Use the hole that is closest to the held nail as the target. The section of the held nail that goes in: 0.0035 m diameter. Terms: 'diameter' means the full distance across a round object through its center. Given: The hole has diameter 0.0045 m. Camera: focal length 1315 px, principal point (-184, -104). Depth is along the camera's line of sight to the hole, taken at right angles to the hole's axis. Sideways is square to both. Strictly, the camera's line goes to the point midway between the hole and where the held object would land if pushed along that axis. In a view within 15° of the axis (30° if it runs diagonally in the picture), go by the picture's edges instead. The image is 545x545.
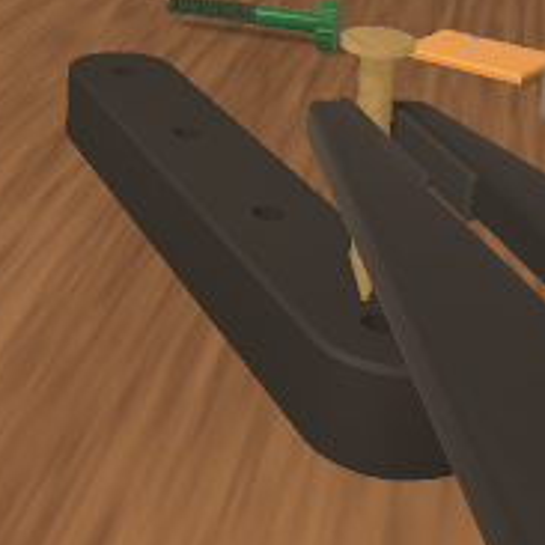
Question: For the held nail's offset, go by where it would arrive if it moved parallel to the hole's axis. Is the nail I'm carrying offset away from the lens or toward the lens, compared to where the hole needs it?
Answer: It's offset toward the lens.
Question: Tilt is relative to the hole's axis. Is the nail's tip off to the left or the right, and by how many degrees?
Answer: The right, 2°
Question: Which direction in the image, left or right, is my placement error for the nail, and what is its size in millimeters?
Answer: Left, 2.0 mm
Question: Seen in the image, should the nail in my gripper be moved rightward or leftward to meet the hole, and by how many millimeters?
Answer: Rightward, 2.0 mm
